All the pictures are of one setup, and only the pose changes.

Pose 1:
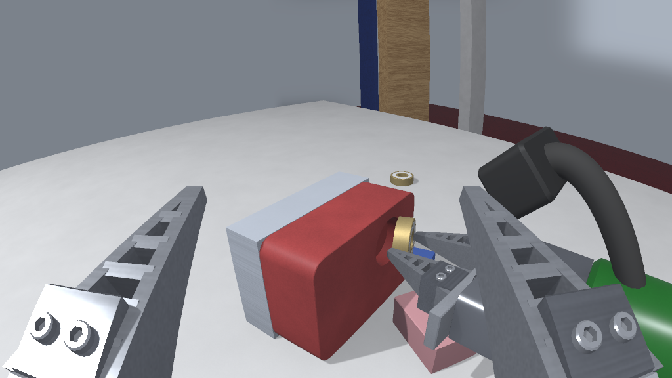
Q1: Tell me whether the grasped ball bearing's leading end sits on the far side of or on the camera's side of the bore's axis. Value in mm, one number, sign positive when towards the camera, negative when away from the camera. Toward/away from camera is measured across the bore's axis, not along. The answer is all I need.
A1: 1.5
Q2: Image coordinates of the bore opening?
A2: [388, 241]

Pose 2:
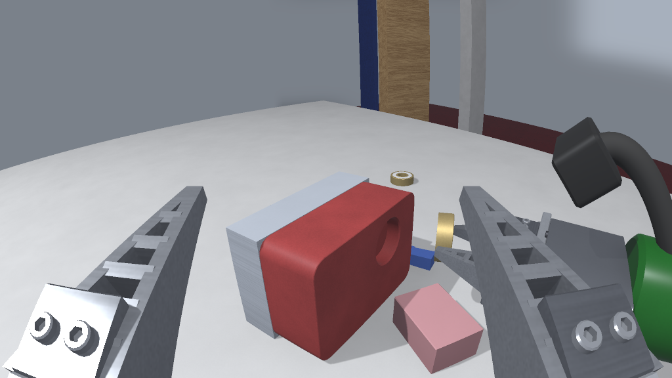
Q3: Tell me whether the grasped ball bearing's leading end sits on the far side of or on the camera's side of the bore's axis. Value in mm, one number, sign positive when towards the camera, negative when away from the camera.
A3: -1.1
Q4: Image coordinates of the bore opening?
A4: [388, 241]

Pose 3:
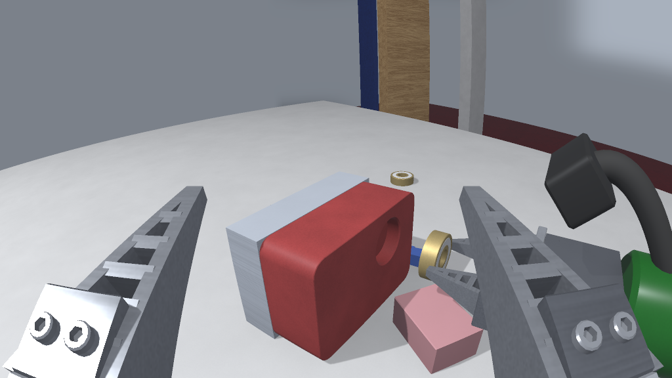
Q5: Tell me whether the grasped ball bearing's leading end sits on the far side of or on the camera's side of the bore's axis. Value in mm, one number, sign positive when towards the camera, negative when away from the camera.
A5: 0.0
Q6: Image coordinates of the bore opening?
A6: [388, 241]

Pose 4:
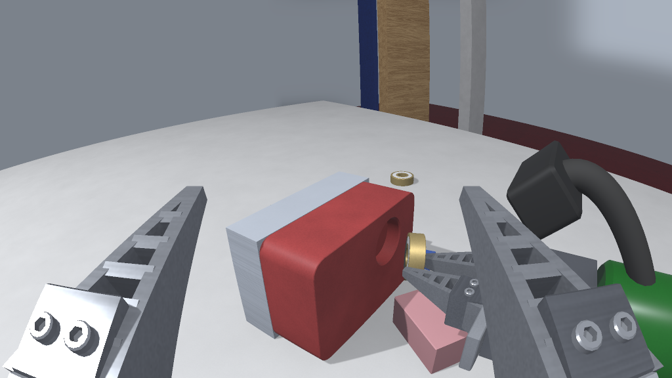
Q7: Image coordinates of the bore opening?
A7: [388, 241]

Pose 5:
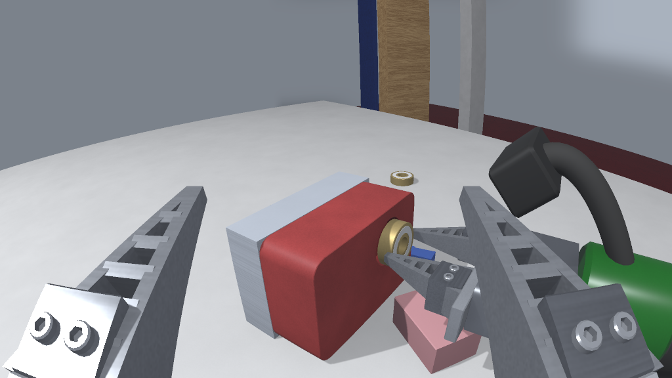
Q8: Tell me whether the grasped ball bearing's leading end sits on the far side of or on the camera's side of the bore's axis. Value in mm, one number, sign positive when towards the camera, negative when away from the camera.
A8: -0.1
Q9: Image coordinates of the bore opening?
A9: [388, 241]

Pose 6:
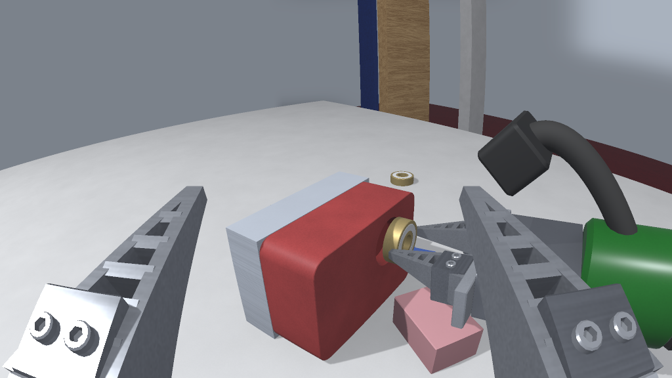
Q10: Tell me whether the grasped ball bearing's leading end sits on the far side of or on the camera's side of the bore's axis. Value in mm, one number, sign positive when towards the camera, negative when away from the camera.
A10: -3.3
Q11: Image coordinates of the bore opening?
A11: [388, 241]

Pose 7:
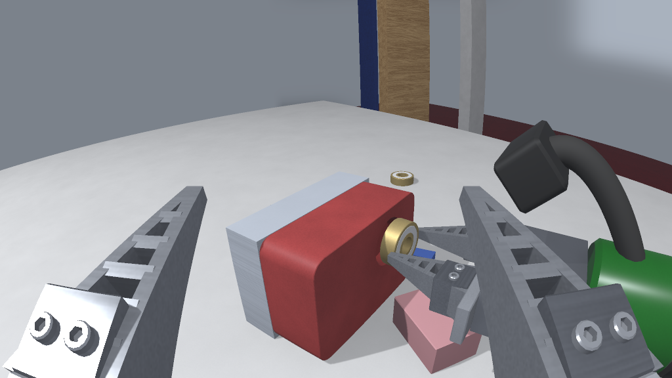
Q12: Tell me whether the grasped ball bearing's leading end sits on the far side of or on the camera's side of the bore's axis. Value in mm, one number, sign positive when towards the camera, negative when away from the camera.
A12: 4.1
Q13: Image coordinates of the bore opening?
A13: [388, 241]

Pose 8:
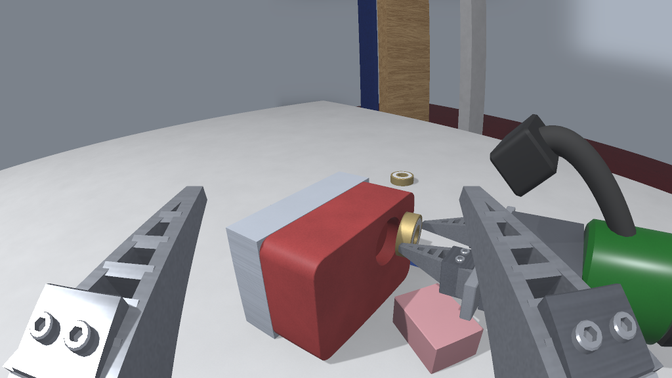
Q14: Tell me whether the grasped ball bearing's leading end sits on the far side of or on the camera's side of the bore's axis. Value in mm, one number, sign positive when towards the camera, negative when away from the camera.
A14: -11.2
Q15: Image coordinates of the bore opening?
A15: [388, 241]
